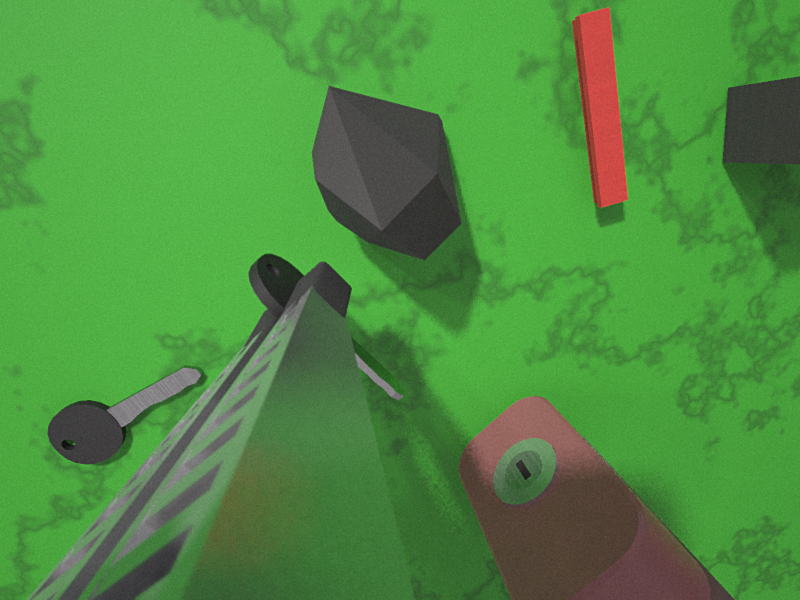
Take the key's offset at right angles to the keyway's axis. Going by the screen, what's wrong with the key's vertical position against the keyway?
It's low
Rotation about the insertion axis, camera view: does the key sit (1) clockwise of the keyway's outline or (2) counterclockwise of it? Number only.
1
